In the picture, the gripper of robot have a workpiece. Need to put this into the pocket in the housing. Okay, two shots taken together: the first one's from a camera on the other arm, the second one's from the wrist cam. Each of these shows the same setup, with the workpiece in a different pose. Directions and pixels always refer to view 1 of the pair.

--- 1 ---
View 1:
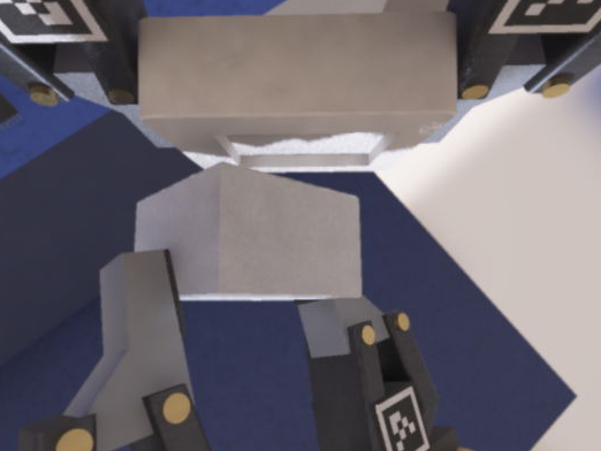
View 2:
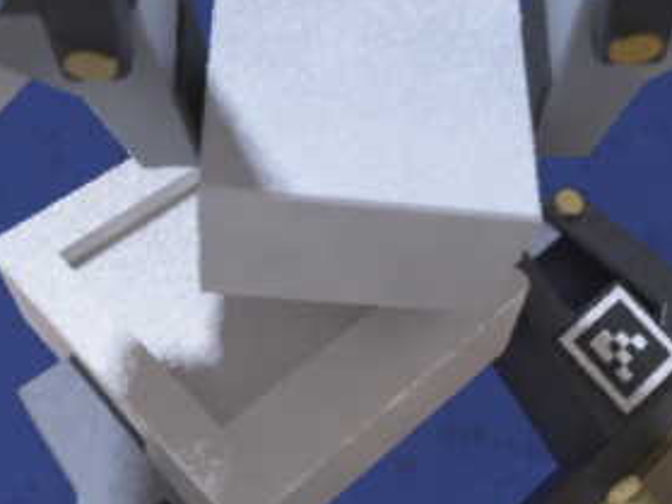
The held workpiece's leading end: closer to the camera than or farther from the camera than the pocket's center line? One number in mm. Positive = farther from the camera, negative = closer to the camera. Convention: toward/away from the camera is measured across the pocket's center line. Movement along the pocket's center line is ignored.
-6
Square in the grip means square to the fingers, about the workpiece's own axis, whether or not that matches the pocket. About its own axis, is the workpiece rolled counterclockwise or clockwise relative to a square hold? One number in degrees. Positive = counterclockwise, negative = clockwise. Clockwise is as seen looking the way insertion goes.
-1
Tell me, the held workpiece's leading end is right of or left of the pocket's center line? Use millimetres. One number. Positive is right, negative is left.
-14
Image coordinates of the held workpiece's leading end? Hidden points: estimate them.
[246, 198]

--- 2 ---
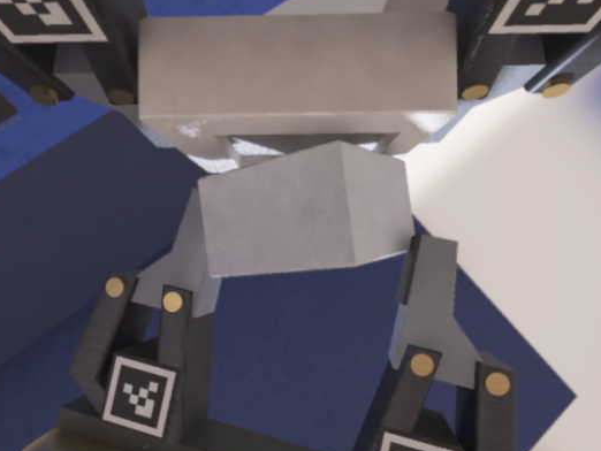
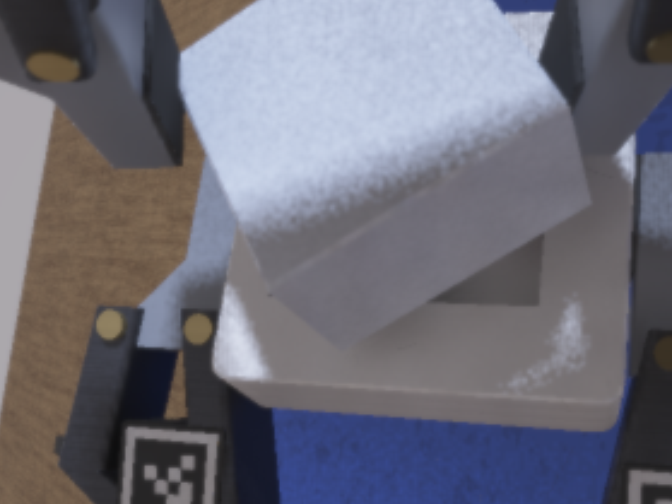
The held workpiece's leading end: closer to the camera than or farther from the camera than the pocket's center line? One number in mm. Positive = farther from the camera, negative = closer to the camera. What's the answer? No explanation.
-2
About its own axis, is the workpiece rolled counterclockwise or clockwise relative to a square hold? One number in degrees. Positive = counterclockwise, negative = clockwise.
24
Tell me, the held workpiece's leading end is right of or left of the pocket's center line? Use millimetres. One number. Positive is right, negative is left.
0
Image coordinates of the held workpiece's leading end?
[306, 168]

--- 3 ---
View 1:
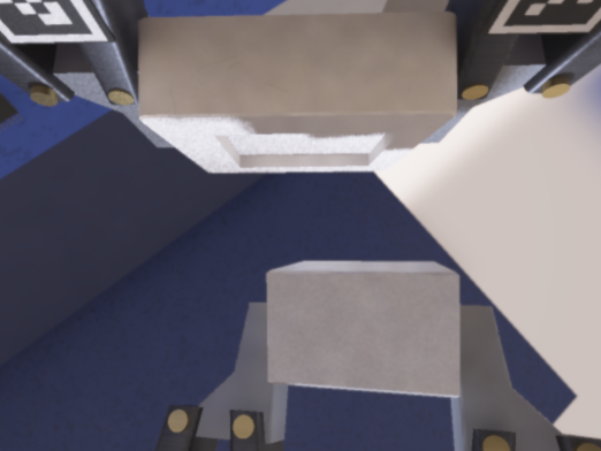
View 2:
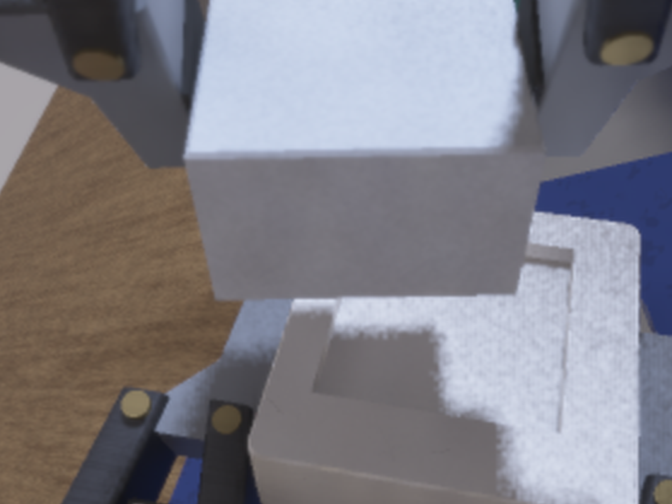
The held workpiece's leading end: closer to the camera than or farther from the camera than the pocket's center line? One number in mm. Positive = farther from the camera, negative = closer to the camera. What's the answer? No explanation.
-3
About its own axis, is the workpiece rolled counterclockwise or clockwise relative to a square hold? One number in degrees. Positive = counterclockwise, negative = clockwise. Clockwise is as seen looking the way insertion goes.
0
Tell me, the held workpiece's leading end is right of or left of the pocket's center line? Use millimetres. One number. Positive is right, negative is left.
14
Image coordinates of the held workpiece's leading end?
[363, 265]

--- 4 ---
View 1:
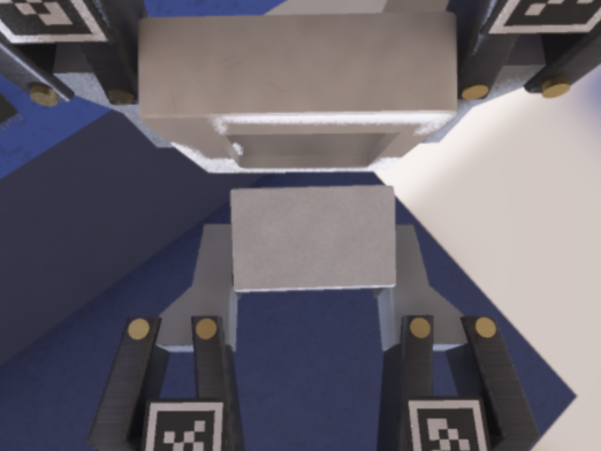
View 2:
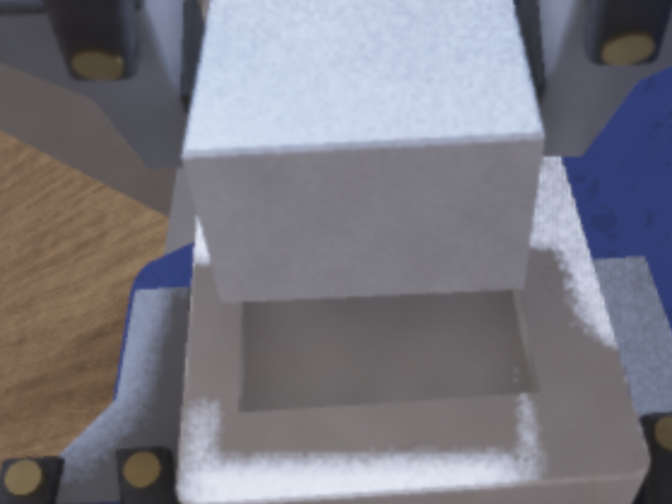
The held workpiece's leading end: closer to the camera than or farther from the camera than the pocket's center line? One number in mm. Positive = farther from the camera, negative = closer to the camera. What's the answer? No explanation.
8
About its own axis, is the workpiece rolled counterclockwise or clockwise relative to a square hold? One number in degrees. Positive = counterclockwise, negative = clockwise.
0
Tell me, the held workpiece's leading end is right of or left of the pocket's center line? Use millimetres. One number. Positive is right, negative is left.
0
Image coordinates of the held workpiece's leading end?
[307, 193]

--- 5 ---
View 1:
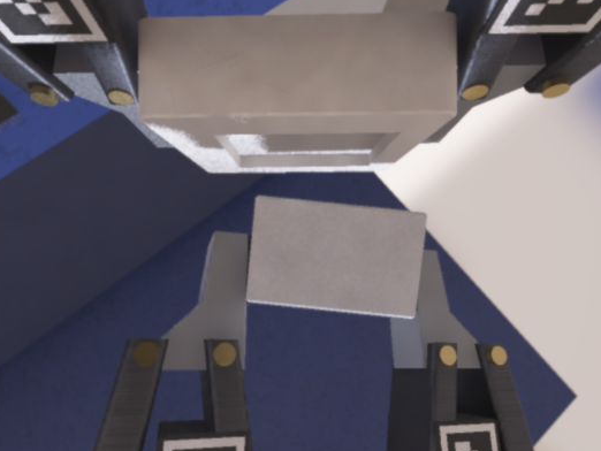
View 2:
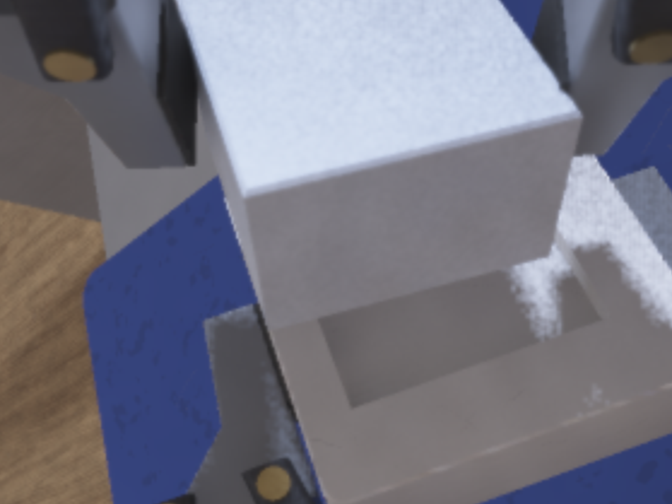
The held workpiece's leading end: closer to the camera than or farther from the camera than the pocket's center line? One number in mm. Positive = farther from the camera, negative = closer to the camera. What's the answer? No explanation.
5
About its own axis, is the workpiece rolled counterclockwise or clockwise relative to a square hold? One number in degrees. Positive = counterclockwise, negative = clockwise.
17
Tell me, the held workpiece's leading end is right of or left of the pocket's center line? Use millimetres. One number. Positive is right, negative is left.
7
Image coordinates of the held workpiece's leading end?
[333, 206]
